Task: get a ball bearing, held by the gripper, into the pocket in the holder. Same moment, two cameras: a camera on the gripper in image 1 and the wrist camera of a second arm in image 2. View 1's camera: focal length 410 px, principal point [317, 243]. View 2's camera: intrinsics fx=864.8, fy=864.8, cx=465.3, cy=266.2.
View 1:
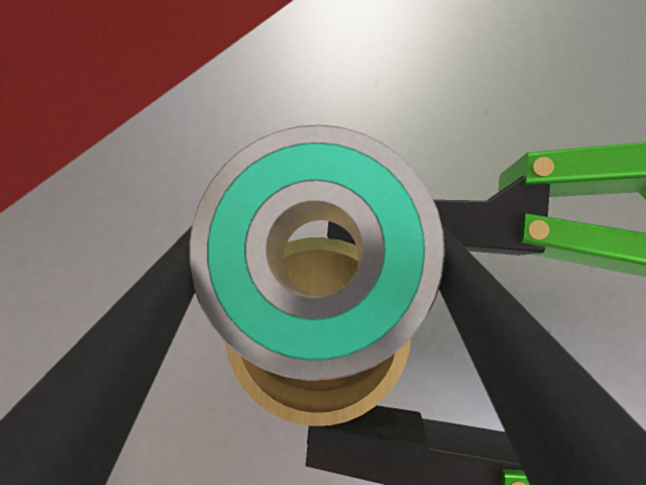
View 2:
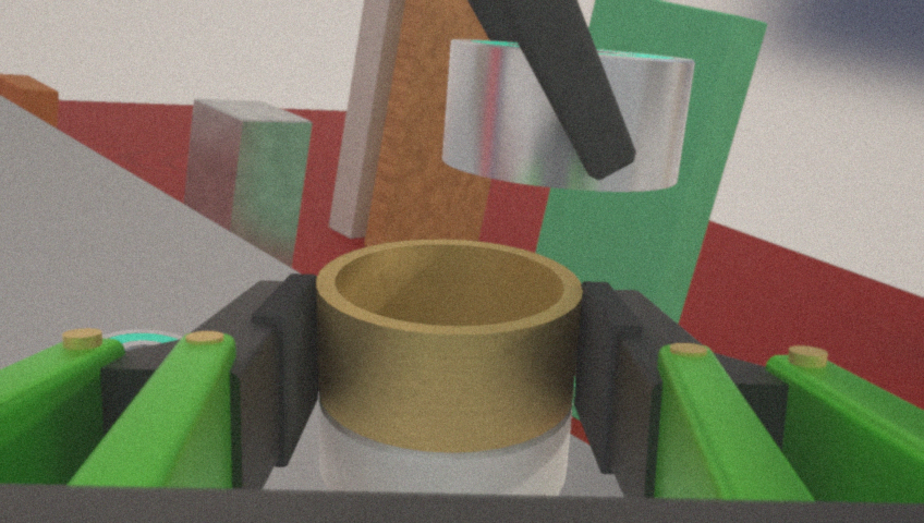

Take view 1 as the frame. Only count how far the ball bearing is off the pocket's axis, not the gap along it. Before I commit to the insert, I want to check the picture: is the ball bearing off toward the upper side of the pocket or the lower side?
It's off toward the upper side in the picture.

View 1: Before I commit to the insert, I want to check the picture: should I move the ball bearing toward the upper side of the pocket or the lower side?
Move it toward the lower side in the picture.

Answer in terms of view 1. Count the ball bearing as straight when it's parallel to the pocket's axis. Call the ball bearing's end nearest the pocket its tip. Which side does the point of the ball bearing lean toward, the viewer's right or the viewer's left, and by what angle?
The viewer's right, 3°

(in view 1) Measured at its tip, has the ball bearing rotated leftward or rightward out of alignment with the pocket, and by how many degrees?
Rightward, 3°

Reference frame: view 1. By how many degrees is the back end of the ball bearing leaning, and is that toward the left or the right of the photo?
3°, toward the left.

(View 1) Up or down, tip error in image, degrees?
Down 3°

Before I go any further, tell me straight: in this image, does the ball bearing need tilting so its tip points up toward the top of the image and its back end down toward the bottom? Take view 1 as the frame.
Yes

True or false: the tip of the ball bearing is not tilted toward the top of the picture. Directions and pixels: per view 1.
True

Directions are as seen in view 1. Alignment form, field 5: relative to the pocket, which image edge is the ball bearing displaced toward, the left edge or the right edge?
Right edge
